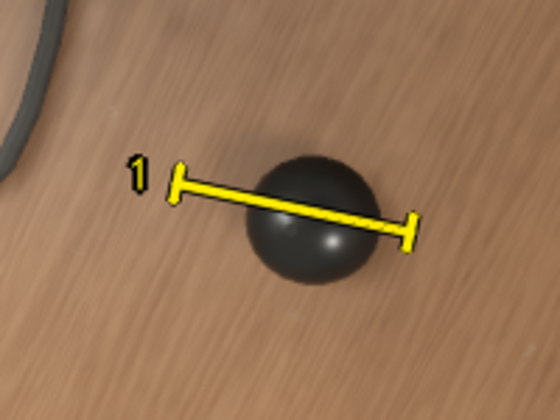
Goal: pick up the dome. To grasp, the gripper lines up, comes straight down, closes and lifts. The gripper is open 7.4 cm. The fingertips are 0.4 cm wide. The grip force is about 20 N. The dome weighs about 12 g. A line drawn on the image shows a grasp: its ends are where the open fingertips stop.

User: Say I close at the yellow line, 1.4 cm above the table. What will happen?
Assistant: It slips out of the fingers as they lift.
